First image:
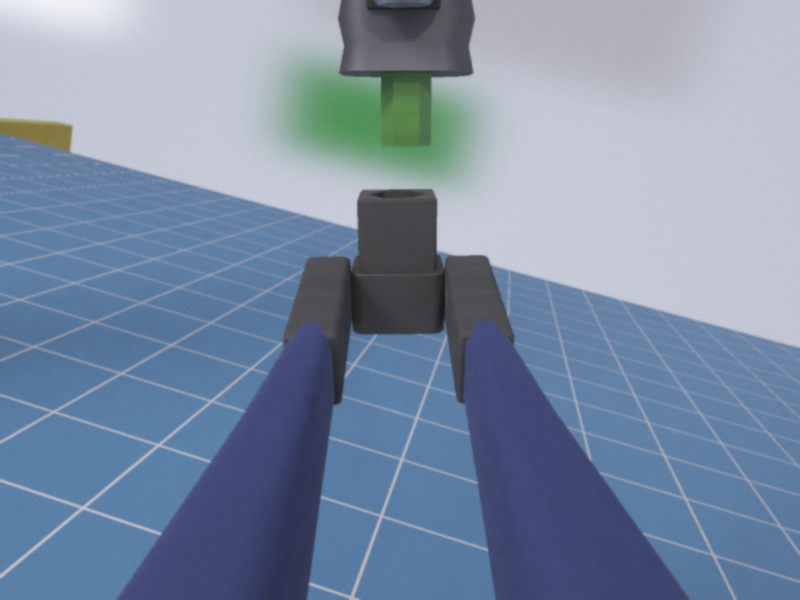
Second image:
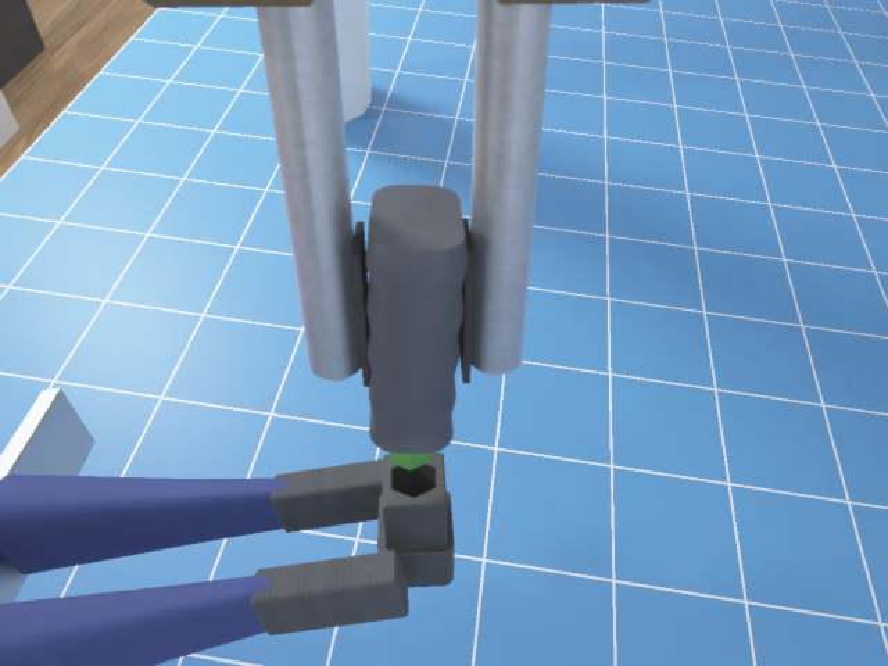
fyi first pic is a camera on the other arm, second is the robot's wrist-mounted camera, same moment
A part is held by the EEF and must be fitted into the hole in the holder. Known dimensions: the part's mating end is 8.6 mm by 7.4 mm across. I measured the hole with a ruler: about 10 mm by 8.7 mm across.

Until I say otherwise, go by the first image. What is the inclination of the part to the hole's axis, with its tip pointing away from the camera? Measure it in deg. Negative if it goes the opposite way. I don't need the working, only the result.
-3
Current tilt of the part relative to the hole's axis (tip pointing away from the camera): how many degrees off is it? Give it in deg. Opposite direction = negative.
-3
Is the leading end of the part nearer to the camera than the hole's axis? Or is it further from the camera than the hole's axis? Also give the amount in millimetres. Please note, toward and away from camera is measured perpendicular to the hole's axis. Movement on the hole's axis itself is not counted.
nearer, 0.6 mm
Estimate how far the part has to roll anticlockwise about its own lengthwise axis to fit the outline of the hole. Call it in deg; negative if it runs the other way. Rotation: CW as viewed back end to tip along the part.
0
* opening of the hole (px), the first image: (397, 193)
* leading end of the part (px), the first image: (406, 145)
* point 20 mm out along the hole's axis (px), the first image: (395, 75)
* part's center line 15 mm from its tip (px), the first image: (406, 53)
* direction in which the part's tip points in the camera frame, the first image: [0.00, 0.97, 0.26]
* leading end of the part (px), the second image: (409, 453)
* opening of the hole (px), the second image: (413, 477)
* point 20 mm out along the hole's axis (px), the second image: (410, 401)
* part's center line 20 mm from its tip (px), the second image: (412, 371)
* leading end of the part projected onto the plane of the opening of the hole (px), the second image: (411, 484)
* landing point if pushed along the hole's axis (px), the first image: (406, 194)
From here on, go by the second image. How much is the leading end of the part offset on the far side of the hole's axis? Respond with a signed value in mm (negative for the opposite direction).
-1.6
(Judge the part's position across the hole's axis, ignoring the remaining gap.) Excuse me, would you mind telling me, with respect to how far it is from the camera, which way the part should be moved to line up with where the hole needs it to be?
Farther from the camera
